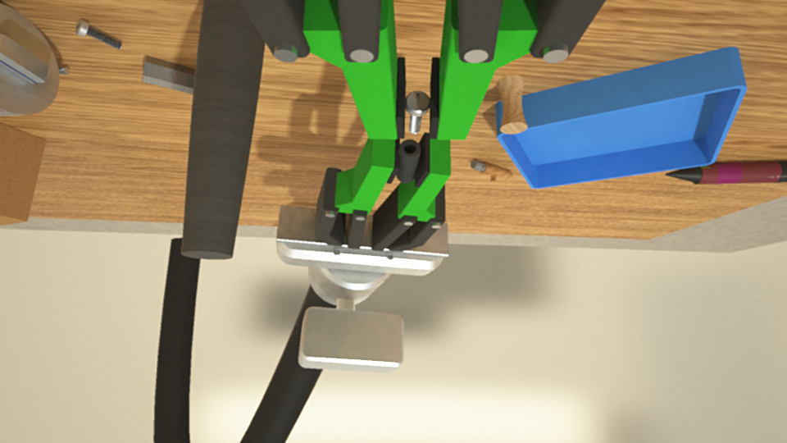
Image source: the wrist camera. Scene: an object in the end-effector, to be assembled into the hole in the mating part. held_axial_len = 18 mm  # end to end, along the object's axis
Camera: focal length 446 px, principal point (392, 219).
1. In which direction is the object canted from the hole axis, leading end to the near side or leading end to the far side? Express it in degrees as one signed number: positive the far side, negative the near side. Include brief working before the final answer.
Leading end at (414, 128)
10 mm back along its center line: (416, 114)
If it were straight, that would be at (417, 112)
The difference has a component of 2.3 px to the near side
At about 2.64 px/mm, that's 2.3 / 2.64 = 0.9 mm
Its tail end leans asin(0.9 / 10) = 5° that way, so its leading end points to the far side
Final answer: 5
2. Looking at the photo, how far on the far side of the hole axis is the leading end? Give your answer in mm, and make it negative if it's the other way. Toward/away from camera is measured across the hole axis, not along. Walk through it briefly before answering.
Leading end at (414, 128), hole at (410, 148)
Gap along the axis ≈ 22.9 mm
Pushed straight in, it lands at (409, 160)
Its miss has a component of 12.0 px to the near side
Scale that way ≈ 2.24 px/mm
Offset = 12.0 / 2.24 = 5.4 mm
Final answer: -5.4
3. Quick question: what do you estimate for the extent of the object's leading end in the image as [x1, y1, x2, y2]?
[408, 123, 420, 134]
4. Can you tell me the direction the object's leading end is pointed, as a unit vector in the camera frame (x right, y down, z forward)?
[-0.01, 0.27, 0.96]
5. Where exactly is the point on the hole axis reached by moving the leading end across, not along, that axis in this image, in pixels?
(415, 115)
